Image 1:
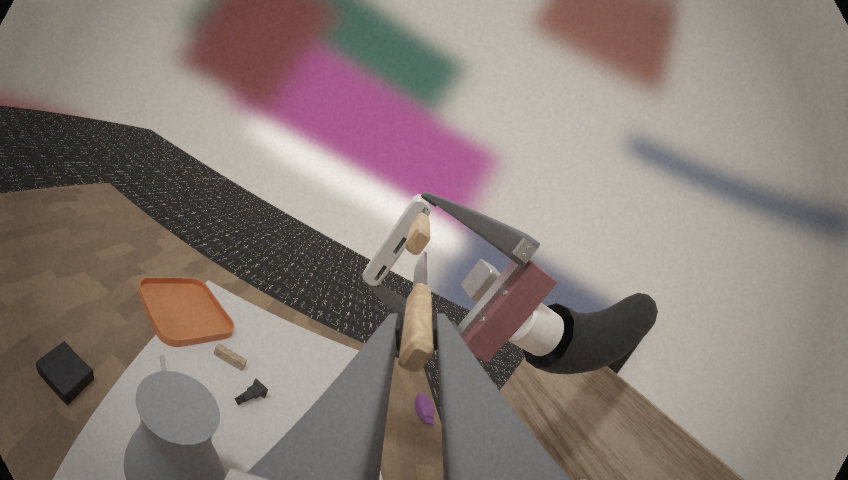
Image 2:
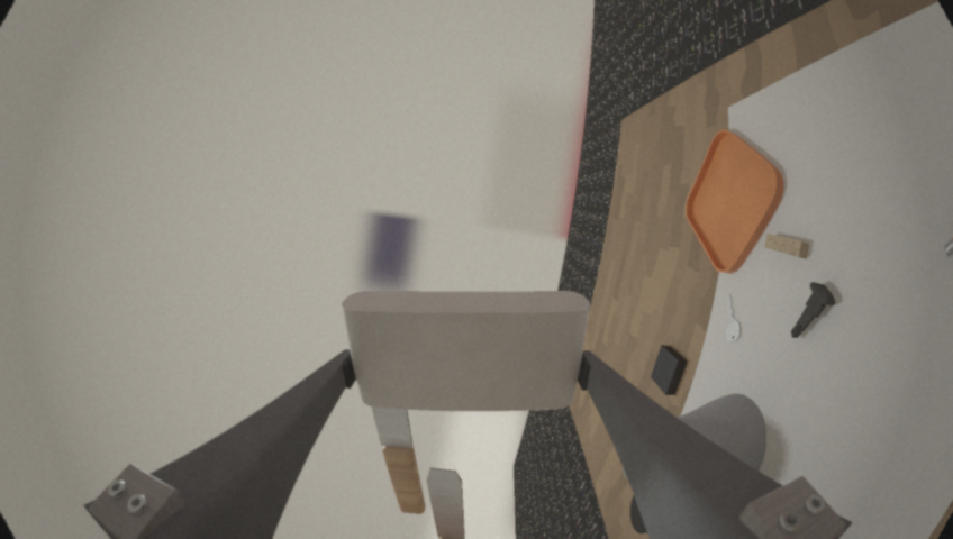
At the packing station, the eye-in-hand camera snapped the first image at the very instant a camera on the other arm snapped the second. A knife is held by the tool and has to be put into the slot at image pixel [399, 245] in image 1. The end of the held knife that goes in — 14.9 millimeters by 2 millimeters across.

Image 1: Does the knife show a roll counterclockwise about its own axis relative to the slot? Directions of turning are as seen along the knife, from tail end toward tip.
yes
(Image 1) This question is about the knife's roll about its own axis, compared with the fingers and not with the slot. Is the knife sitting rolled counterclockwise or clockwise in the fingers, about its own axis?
clockwise
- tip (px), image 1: (420,257)
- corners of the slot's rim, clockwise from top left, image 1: (403,236), (407,238), (396,254), (392,252)
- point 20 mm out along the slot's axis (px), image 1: (397,252)
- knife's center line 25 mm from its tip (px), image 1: (420,268)
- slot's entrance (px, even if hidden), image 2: (461,405)
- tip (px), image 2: (443,469)
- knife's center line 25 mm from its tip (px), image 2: (446,500)
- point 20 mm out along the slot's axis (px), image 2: (462,438)
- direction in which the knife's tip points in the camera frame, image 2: [0.00, -0.95, -0.32]
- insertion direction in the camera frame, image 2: [0.00, -0.95, -0.32]
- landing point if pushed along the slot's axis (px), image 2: (439,434)
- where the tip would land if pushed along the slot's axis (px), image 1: (421,249)
